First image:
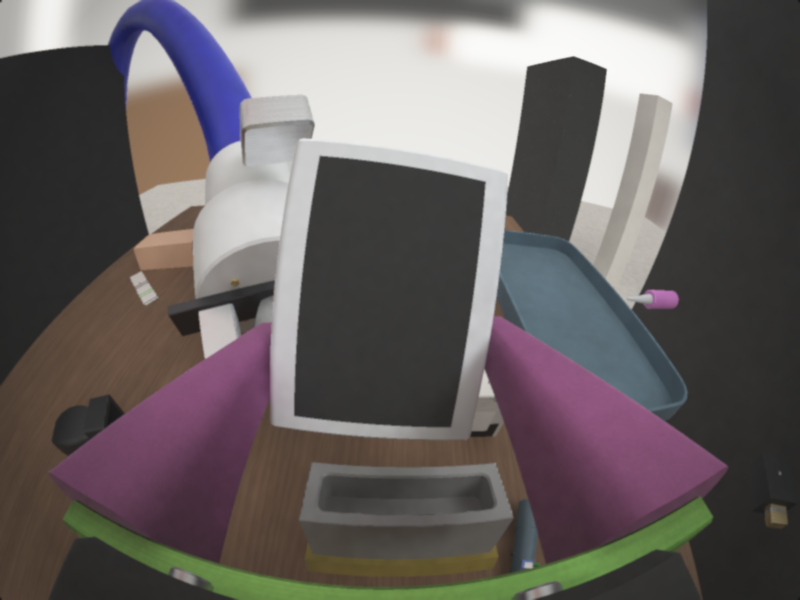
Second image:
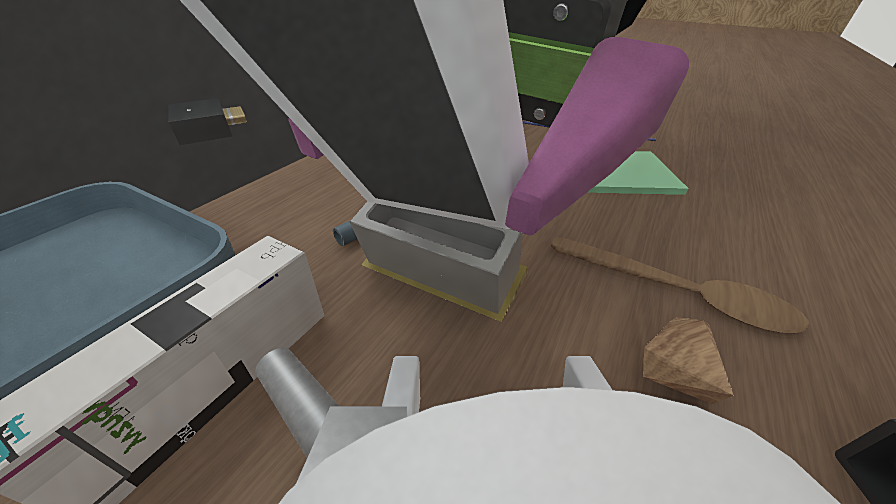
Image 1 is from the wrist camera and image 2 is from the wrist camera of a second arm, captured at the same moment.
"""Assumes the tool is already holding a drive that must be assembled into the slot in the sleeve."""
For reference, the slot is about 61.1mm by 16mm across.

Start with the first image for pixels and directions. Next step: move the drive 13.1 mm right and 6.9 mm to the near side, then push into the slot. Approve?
Not yet. Tilt the drive's rear end 4° left and 16° to the near side, pivoting on its leading end. Twist it 4° clockwise, as seen from its rear end. Then make that move, and slide it straight in.
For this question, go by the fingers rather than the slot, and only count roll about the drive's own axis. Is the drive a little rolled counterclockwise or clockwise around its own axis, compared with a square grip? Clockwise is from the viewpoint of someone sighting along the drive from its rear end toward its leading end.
Counterclockwise
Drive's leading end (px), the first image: (371, 426)
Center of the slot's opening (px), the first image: (407, 494)
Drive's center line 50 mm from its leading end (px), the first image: (390, 262)
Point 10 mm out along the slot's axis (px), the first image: (409, 478)
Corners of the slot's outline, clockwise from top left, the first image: (322, 473), (486, 473), (496, 507), (316, 508)
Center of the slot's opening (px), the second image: (432, 223)
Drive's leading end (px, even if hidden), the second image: (443, 197)
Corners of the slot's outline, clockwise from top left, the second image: (384, 193), (506, 231), (491, 260), (365, 216)
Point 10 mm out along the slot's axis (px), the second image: (429, 207)
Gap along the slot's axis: 26.9 mm
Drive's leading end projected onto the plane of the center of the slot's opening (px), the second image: (451, 245)
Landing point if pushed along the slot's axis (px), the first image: (371, 477)
